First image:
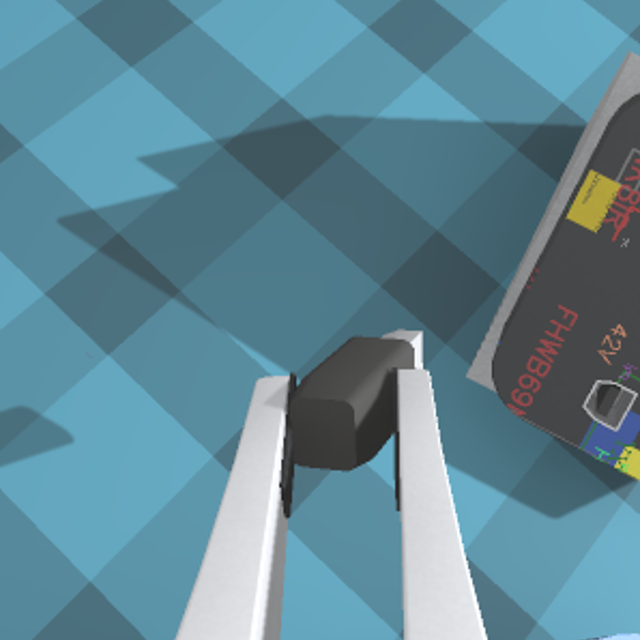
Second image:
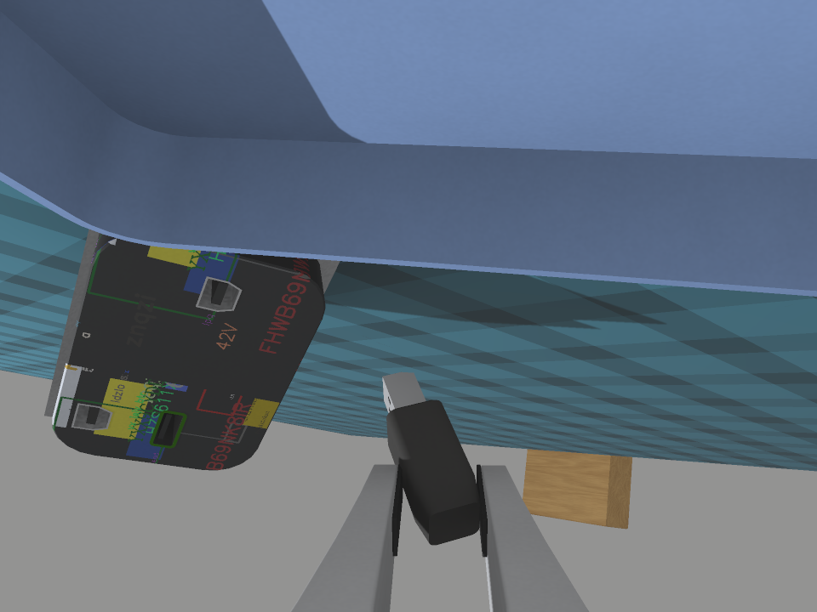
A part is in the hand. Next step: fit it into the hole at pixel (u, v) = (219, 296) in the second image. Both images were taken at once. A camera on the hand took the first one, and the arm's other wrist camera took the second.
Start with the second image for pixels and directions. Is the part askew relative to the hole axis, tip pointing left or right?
left
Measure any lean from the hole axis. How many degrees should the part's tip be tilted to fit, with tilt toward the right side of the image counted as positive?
7°
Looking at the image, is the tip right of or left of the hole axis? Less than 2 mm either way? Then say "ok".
right
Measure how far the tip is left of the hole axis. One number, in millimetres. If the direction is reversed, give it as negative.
-37.8
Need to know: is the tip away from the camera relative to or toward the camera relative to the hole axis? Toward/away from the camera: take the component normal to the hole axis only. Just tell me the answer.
away
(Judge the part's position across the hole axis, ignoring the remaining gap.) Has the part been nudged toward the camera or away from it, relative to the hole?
Away from it
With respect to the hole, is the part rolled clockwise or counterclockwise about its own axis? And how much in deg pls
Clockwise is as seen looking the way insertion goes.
counterclockwise, 27°
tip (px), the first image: [403, 350]
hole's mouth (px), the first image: [608, 403]
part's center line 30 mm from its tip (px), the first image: [342, 413]
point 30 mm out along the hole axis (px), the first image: [609, 469]
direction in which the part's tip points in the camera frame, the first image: [0.25, -0.14, 0.96]
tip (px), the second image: [398, 384]
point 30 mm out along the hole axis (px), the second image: [216, 392]
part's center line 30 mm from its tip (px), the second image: [441, 490]
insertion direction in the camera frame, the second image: [-0.18, -0.63, 0.75]
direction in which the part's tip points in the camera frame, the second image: [-0.29, -0.61, 0.74]
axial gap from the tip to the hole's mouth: 19.6 mm
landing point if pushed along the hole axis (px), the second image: [385, 327]
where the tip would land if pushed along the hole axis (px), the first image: [422, 319]
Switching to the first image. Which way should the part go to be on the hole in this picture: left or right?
right
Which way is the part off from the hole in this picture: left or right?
left
